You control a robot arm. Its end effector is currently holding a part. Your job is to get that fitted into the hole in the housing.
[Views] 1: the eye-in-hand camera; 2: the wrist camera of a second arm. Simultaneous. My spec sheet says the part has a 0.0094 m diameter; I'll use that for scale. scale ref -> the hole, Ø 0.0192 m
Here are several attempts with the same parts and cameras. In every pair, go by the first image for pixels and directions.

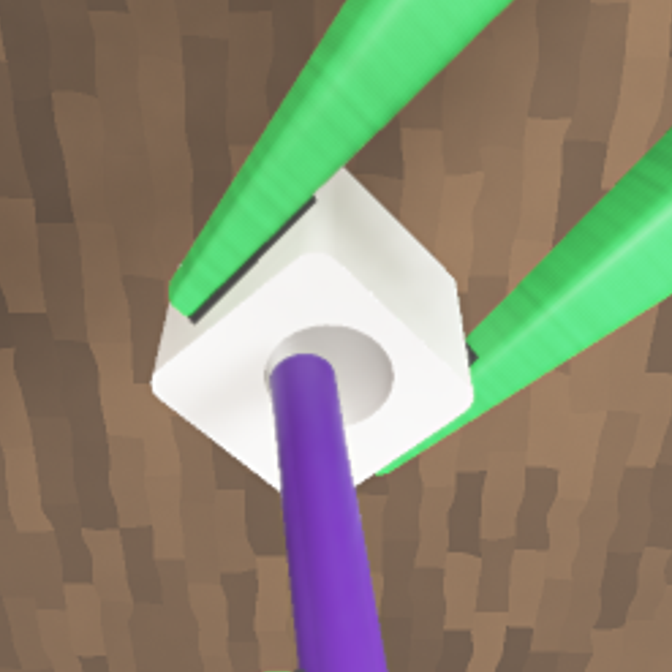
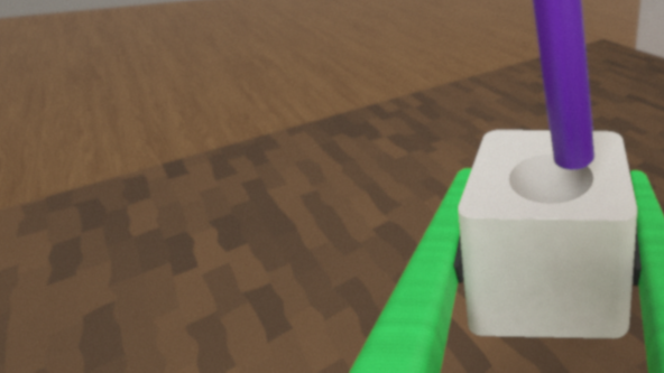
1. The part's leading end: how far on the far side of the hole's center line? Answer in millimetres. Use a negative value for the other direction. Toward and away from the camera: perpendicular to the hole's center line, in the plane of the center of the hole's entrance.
-3
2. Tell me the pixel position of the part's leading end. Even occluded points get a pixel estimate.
x=302, y=379
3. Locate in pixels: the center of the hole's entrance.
x=329, y=378

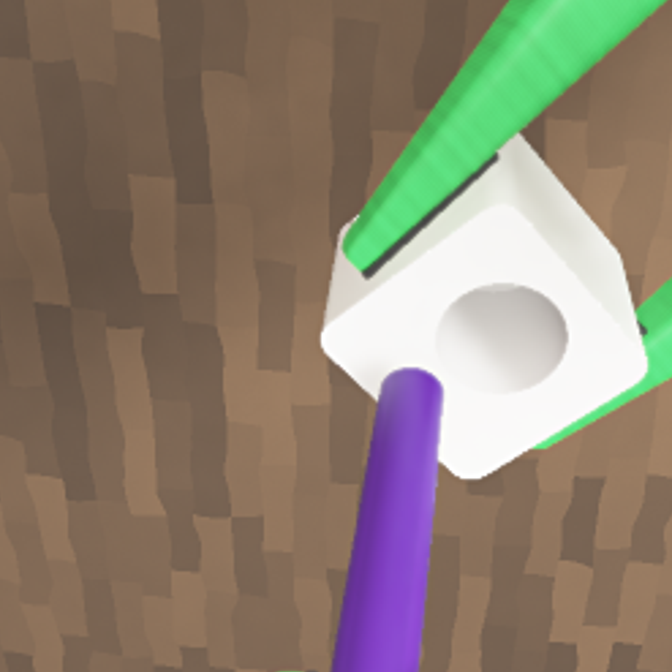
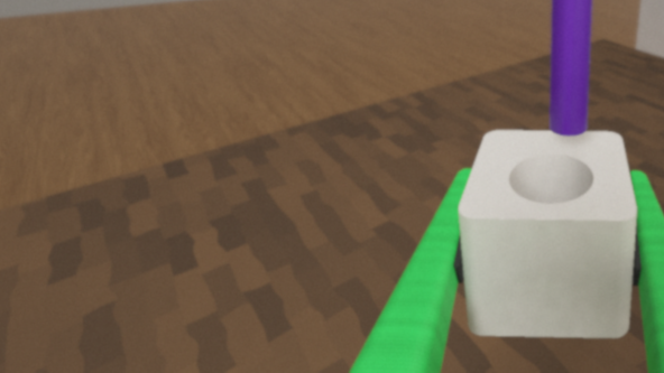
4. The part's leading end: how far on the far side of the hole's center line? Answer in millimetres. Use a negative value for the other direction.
6
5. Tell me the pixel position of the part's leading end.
x=412, y=393
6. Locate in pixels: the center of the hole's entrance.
x=501, y=340
